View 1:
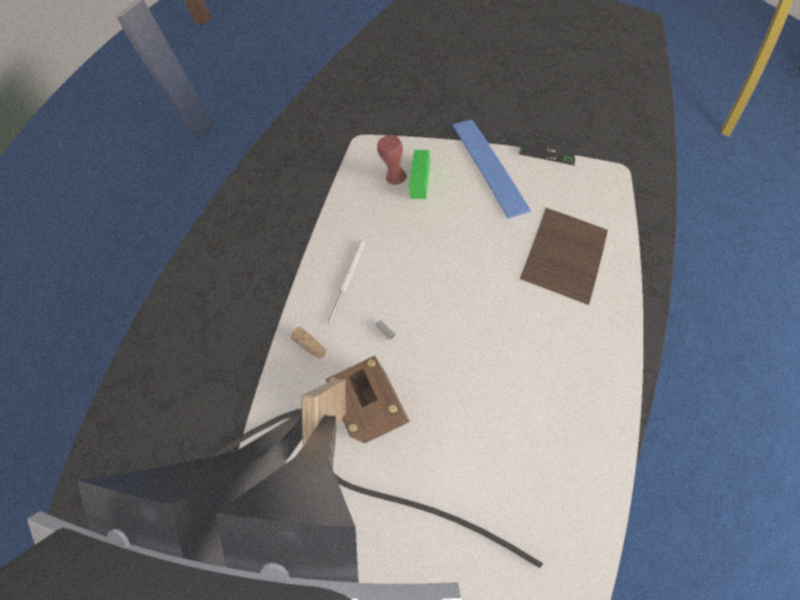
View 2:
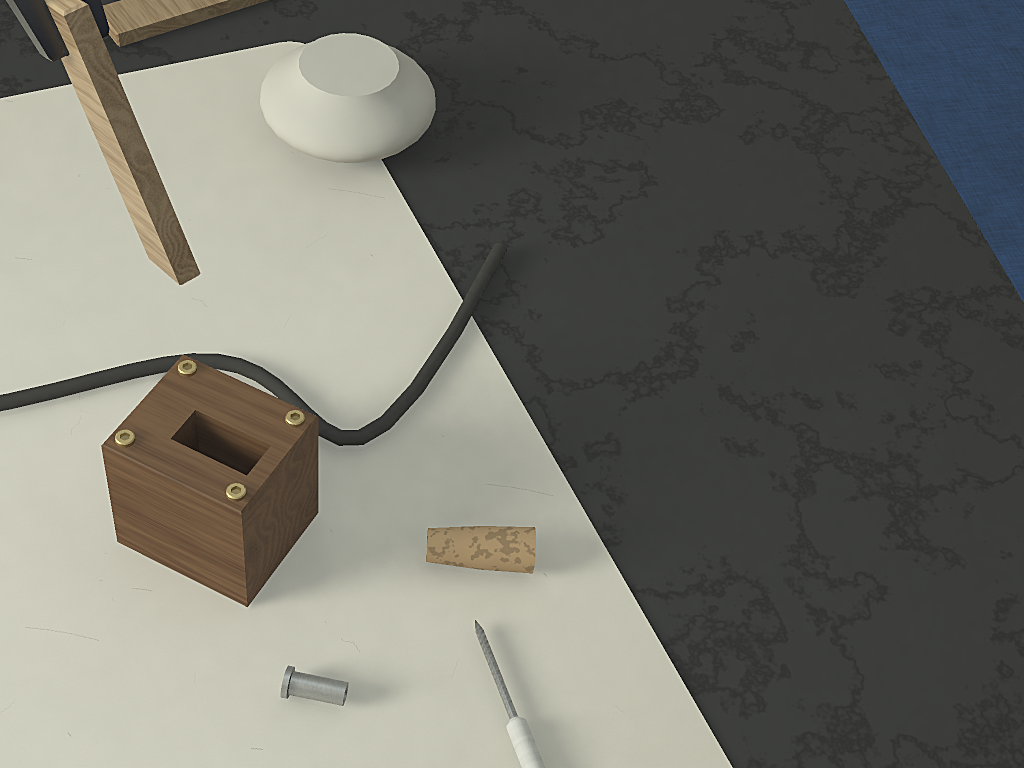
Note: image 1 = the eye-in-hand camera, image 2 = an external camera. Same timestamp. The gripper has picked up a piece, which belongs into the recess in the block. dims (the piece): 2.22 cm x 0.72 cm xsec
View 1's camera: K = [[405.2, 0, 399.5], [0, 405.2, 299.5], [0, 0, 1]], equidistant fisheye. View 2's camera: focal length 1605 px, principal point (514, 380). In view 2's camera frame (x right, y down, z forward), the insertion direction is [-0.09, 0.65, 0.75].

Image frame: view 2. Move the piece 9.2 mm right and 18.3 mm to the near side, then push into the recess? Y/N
No. Tilt the piece's tail end 15° right and 14° to the near side, pivoting on its tip. Twist it 27° counterclockwise, as seen from its tail end. Then make that move, and slide it straight in.
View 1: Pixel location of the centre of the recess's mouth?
(362, 387)
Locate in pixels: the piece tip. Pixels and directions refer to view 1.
(340, 396)
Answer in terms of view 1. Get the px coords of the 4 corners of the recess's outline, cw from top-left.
(347, 376), (363, 368), (377, 400), (361, 407)
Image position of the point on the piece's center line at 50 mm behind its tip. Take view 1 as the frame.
(326, 407)
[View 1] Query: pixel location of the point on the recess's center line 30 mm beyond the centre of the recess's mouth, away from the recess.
(353, 378)
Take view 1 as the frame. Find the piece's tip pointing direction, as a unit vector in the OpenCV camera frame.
[0.00, 0.11, 0.99]
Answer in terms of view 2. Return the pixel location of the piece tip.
(175, 268)
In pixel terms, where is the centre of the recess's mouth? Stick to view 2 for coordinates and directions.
(220, 442)
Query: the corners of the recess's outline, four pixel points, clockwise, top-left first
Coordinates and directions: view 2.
(195, 409), (271, 445), (246, 475), (170, 438)
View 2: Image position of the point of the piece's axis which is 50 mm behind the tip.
(114, 125)
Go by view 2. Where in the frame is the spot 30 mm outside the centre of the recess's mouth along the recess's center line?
(216, 382)
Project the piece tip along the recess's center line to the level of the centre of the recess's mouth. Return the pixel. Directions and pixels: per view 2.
(188, 401)
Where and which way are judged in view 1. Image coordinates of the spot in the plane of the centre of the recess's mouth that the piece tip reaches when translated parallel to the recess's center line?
(361, 412)
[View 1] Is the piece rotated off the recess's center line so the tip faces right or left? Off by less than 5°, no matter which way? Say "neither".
left
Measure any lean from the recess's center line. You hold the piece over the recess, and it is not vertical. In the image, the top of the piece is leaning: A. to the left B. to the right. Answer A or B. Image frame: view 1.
B
